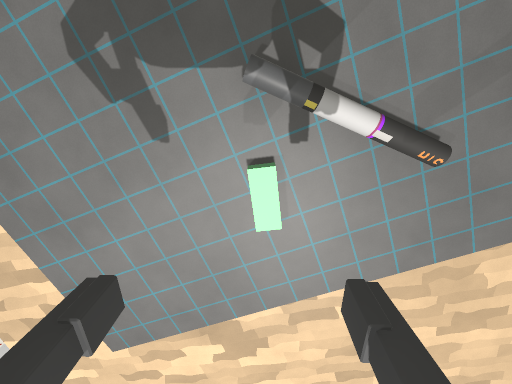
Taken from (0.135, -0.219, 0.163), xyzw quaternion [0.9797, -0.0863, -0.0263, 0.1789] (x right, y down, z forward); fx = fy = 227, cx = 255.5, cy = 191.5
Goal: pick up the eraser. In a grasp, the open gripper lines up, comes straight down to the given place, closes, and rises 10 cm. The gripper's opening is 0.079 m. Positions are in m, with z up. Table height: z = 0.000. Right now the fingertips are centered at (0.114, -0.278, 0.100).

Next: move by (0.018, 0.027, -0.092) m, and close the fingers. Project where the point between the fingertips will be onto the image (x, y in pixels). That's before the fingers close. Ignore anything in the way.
(264, 156)

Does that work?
No.
